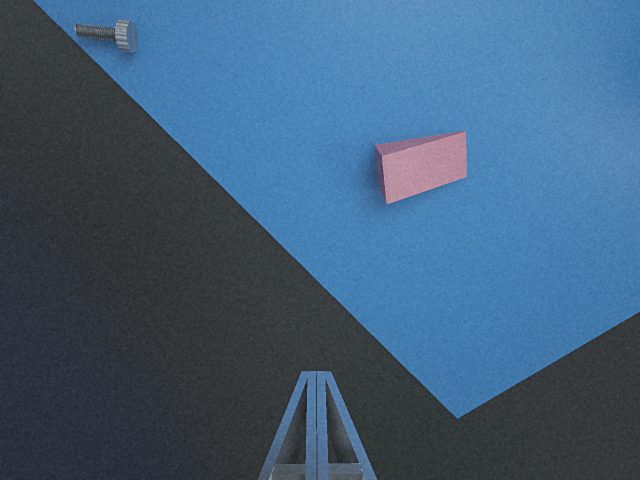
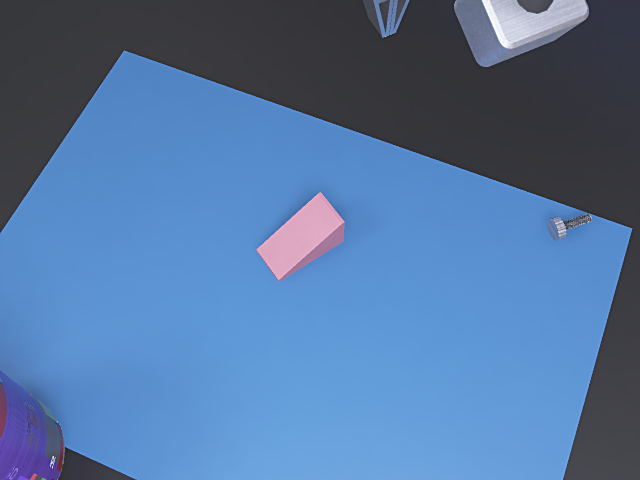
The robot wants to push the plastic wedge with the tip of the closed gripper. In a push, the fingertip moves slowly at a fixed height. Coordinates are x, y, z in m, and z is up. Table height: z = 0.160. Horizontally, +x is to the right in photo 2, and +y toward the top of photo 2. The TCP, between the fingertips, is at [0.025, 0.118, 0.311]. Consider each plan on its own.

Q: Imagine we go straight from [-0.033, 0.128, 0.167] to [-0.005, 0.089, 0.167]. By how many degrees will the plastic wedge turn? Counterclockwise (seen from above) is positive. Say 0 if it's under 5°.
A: -21

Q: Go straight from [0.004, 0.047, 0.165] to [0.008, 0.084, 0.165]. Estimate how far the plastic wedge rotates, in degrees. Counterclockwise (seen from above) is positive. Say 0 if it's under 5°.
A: 35

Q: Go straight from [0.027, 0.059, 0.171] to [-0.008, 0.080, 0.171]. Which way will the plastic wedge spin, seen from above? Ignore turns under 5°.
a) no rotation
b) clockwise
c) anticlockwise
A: c

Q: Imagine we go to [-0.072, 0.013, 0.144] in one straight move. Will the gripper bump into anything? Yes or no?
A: Yes

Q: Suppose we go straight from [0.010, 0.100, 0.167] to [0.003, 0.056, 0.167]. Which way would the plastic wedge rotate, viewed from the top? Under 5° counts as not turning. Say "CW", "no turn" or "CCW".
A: CW

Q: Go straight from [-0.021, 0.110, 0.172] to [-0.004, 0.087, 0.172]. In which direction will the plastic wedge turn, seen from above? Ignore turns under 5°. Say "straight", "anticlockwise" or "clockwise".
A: clockwise

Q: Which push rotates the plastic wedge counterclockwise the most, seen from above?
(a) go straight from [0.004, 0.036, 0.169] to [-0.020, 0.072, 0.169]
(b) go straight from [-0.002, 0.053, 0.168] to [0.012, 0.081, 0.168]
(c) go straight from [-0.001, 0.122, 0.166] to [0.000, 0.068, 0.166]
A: (b)

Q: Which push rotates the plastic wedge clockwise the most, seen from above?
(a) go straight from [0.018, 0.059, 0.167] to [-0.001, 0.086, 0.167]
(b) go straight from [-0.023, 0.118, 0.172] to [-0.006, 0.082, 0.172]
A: (b)
